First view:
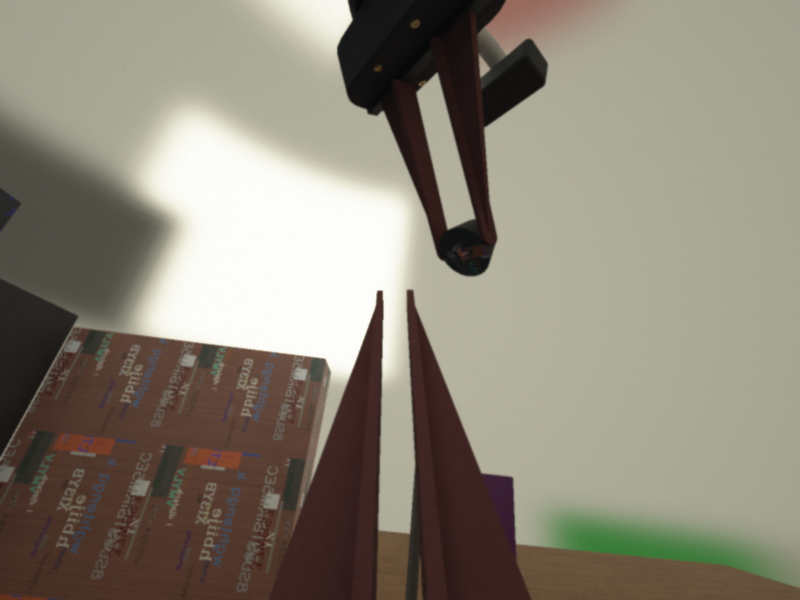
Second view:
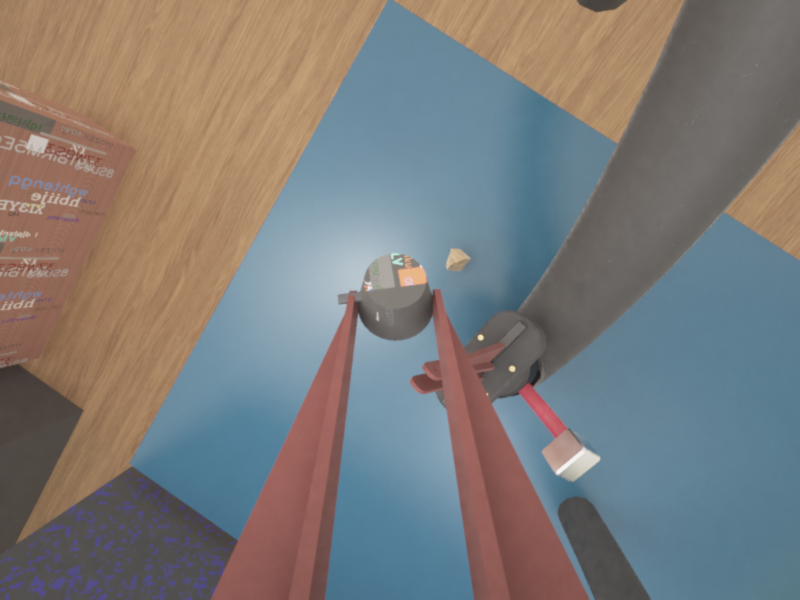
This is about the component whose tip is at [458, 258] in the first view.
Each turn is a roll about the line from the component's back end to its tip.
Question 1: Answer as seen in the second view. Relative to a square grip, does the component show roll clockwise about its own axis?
No
